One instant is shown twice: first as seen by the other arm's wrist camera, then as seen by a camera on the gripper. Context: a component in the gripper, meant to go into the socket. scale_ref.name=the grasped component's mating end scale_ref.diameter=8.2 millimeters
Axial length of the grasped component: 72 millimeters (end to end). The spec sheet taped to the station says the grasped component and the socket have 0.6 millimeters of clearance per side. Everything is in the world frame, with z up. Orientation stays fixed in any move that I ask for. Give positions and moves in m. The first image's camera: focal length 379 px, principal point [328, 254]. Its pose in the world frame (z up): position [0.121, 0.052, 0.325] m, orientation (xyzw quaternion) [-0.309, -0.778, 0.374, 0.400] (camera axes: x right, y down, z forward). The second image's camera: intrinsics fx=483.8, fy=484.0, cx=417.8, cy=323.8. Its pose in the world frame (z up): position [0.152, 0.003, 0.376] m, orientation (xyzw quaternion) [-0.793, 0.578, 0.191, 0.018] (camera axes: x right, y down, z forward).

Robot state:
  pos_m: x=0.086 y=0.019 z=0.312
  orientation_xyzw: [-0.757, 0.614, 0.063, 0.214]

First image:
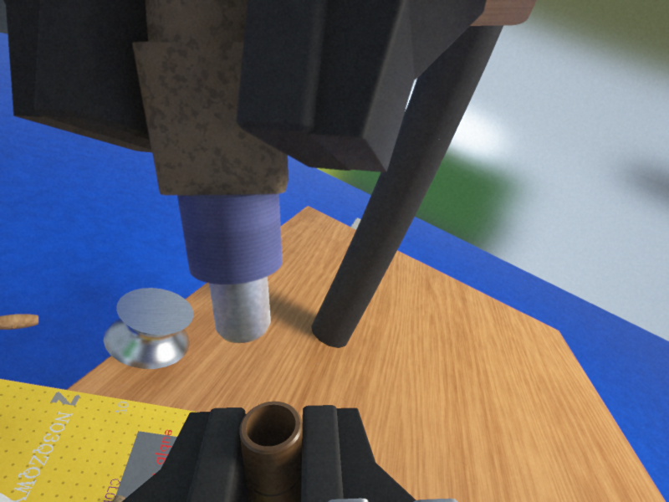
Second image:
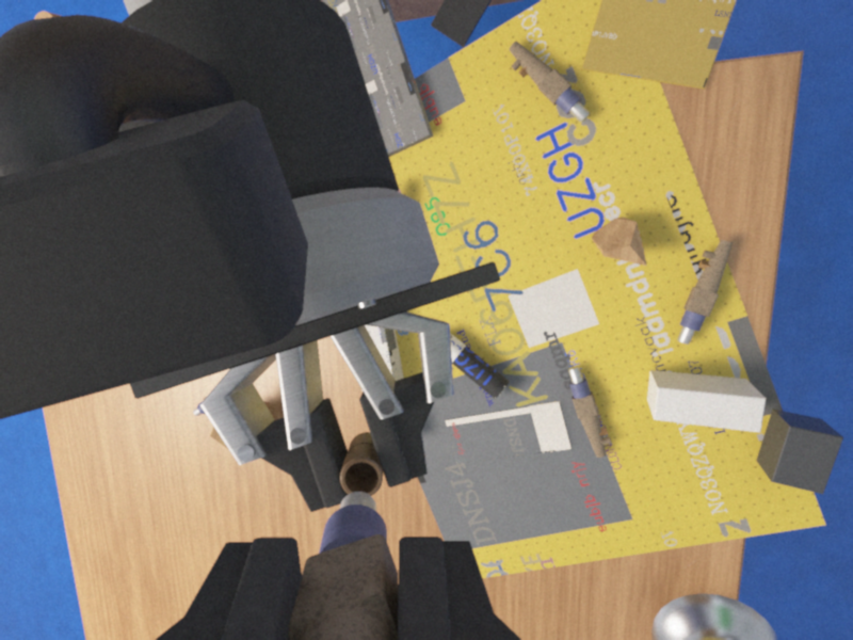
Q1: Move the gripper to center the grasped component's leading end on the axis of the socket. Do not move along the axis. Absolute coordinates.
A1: x=0.082 y=0.019 z=0.313
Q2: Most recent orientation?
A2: [-0.757, 0.614, 0.063, 0.214]
